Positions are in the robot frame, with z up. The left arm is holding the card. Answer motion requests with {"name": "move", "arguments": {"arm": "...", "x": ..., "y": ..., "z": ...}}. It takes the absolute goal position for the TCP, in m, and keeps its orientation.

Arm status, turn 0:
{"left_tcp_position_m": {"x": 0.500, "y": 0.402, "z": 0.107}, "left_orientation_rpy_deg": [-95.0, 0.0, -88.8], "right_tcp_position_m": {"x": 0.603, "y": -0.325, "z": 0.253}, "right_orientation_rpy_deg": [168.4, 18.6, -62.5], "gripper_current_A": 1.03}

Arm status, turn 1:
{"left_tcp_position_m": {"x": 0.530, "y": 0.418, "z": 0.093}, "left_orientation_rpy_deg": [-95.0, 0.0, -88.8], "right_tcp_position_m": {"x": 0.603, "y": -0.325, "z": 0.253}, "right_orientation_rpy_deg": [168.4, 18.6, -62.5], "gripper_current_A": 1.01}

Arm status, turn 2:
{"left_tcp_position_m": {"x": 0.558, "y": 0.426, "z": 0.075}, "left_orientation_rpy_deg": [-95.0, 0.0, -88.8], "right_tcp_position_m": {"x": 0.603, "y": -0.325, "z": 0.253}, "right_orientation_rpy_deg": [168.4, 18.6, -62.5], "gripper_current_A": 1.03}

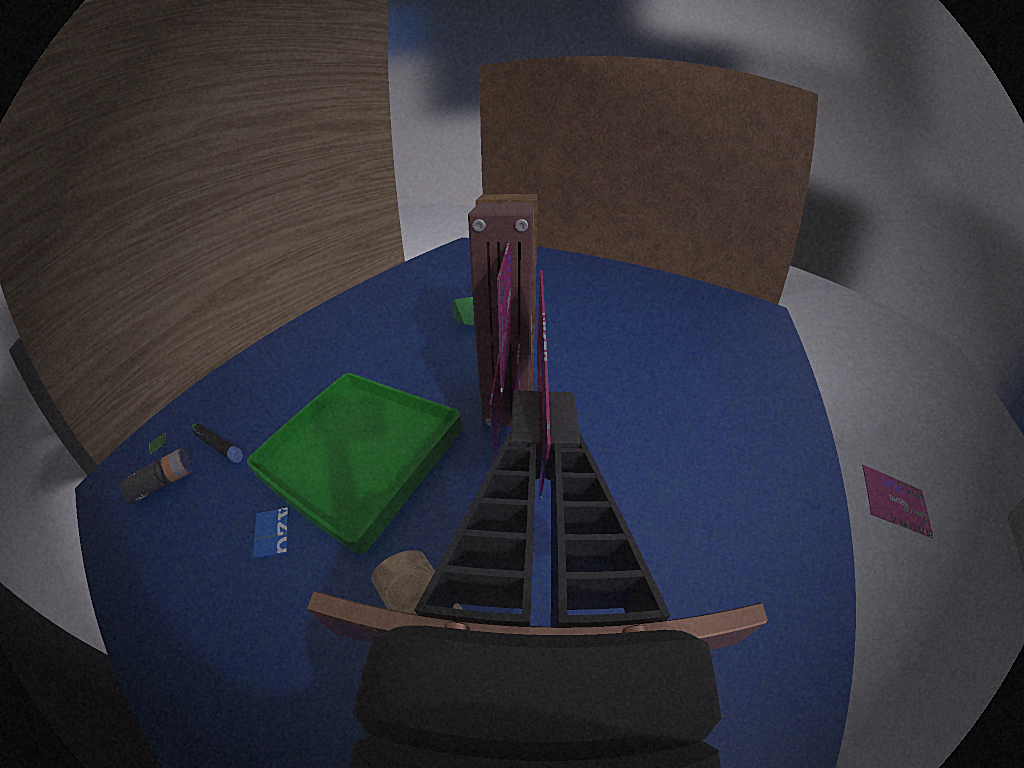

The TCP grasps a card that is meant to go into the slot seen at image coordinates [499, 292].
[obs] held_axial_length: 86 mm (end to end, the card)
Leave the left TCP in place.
{"name": "move", "arguments": {"arm": "left", "x": 0.558, "y": 0.426, "z": 0.075}}
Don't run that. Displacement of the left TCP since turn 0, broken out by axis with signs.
{"x": 0.058, "y": 0.024, "z": -0.032}
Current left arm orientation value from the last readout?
[-95.0, 0.0, -88.8]
